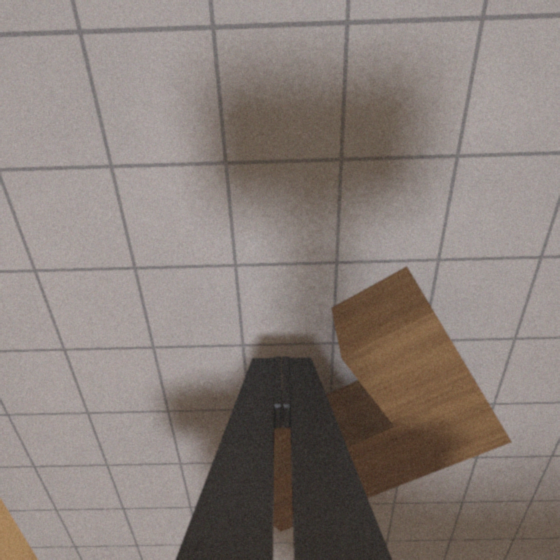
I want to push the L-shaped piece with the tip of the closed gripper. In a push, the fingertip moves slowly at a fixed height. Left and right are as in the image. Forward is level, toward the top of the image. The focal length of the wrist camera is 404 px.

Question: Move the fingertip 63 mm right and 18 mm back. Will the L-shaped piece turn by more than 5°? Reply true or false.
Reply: true

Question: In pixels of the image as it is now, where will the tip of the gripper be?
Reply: [468, 409]

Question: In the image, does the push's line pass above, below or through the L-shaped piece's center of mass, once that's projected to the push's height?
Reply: Above it

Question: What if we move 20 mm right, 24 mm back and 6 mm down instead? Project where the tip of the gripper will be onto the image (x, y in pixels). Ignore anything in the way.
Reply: [337, 408]

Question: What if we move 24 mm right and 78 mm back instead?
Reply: [339, 512]

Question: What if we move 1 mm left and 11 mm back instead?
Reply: [279, 392]

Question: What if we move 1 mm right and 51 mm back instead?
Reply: [283, 470]
